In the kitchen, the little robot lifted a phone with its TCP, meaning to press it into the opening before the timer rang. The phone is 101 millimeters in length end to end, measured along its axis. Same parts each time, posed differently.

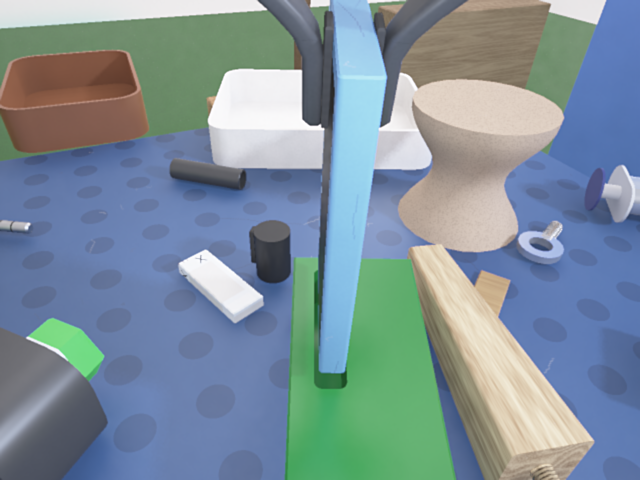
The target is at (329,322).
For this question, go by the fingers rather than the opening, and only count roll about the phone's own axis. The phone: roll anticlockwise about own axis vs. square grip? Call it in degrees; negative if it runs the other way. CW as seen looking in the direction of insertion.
0.0
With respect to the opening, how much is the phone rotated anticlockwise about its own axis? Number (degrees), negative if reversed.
0.0
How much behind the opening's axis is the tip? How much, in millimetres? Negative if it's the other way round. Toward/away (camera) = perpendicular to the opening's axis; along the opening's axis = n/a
0.0
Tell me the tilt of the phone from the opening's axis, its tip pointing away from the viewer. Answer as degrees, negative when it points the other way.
0.0
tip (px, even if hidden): (330,310)

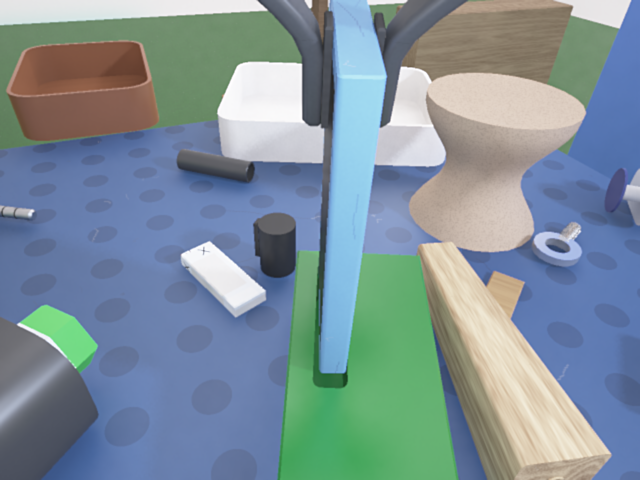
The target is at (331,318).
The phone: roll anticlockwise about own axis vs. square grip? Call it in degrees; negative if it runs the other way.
0.0
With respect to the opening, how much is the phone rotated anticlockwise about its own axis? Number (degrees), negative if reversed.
2.2
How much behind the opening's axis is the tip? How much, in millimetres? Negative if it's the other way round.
3.4
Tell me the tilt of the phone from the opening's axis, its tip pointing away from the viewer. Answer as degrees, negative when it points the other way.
-0.1
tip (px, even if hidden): (330,310)

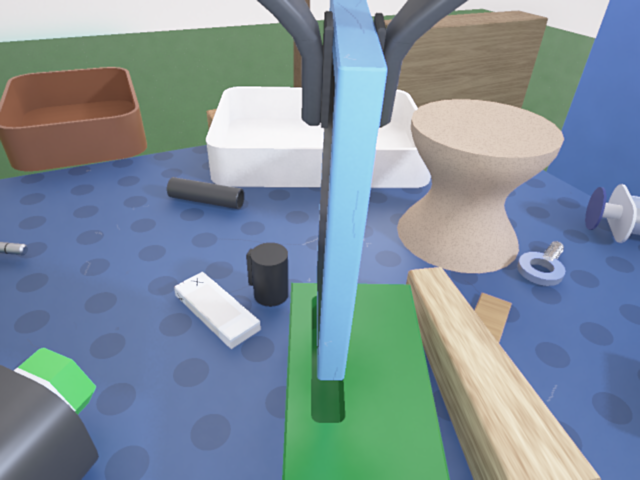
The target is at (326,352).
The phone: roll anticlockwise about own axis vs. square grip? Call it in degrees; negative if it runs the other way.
0.0
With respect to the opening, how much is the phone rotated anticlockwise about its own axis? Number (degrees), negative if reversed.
0.0
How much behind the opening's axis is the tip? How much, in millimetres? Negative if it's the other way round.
6.6
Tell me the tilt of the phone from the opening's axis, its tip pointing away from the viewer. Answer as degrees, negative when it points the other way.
-1.0
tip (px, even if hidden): (328,317)

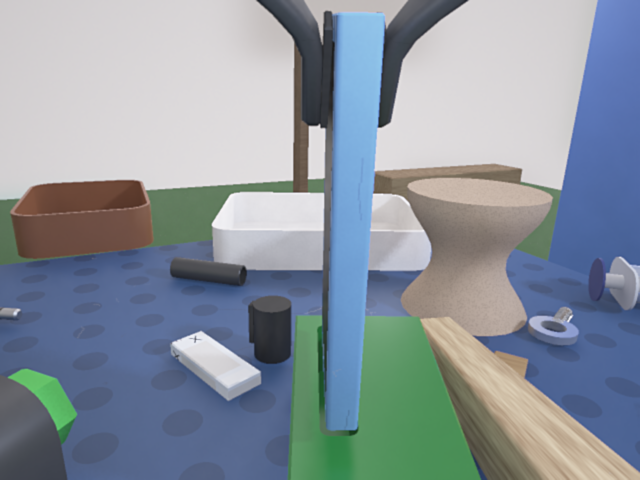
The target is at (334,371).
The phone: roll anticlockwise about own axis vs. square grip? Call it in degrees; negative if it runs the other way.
0.0
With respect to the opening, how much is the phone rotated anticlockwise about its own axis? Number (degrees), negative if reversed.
0.0
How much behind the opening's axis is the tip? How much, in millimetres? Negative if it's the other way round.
-6.5
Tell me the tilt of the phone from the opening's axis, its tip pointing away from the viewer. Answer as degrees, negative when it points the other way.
0.9
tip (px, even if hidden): (336,366)

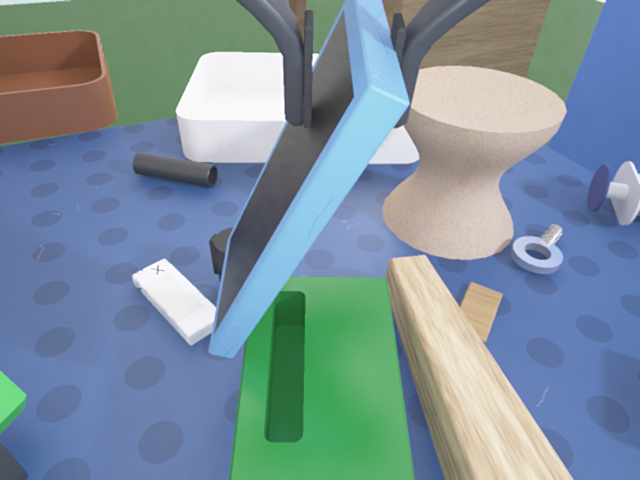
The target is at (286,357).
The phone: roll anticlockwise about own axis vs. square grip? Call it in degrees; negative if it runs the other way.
0.1
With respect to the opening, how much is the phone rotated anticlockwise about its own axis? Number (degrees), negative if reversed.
0.0
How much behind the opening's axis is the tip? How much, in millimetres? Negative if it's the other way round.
27.8
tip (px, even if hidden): (230,292)

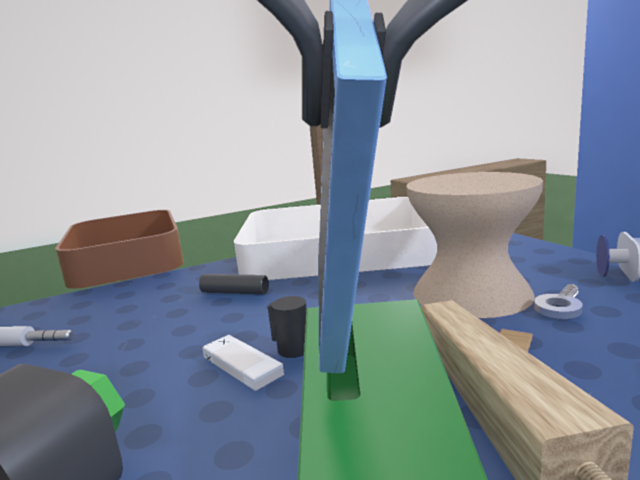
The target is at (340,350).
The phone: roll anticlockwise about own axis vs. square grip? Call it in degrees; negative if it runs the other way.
0.0
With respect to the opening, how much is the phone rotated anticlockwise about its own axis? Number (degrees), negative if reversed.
0.0
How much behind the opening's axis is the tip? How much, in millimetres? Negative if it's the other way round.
-1.7
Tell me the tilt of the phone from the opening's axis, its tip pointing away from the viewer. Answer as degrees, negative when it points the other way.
22.3
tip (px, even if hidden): (330,310)
